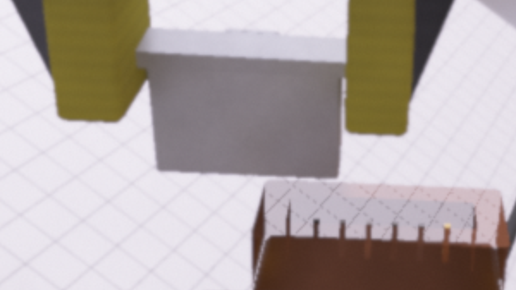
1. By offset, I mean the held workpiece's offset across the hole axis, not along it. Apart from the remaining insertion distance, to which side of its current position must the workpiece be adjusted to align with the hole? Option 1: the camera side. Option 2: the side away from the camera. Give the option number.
1
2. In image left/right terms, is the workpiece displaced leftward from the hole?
Yes
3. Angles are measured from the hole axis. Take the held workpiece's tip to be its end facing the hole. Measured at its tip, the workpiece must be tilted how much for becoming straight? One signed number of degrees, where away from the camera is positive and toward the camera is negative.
-5°
